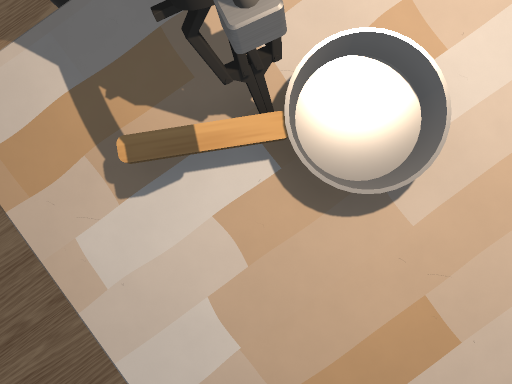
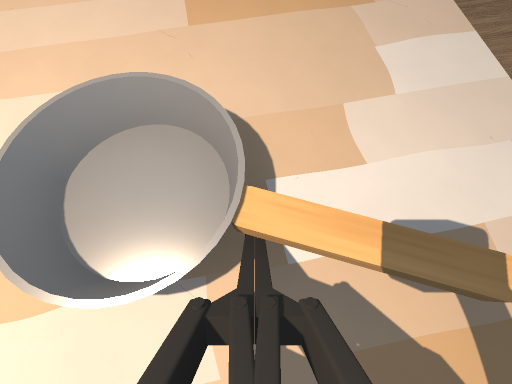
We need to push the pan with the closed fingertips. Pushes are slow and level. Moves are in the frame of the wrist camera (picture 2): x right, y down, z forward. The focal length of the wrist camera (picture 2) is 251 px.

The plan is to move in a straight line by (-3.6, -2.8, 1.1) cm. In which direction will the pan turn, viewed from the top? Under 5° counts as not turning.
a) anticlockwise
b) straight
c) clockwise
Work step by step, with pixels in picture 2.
The push goes from (254, 242) to (196, 194).
In picture 2, it goes mostly left.
The center of mass is at (157, 192).
The push's line passes above the center of mass.
Pushing left, above the center of mass, turns it counterclockwise.
Answer: a

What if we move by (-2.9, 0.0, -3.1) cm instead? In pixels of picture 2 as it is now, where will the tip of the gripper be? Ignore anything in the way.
(189, 256)

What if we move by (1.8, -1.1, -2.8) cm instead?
(293, 230)

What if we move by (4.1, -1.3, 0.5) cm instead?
(323, 218)
